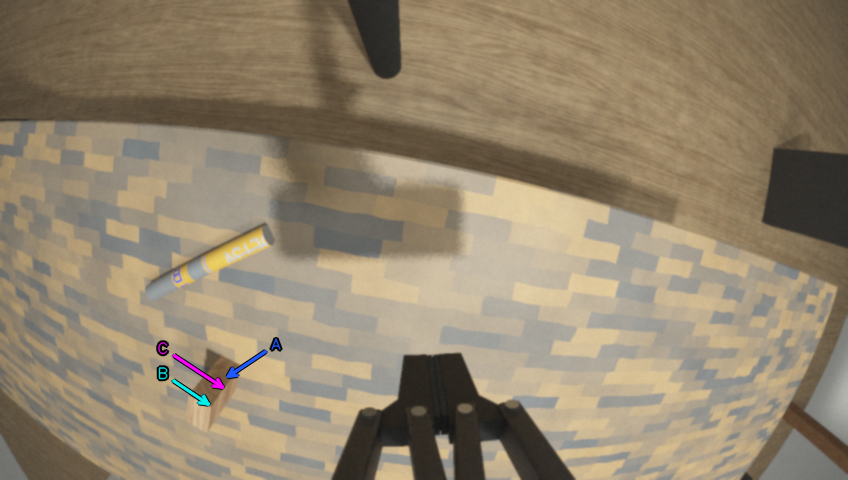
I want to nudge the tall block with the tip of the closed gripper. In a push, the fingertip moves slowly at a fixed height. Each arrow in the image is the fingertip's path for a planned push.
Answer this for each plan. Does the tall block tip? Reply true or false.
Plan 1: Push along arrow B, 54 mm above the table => true
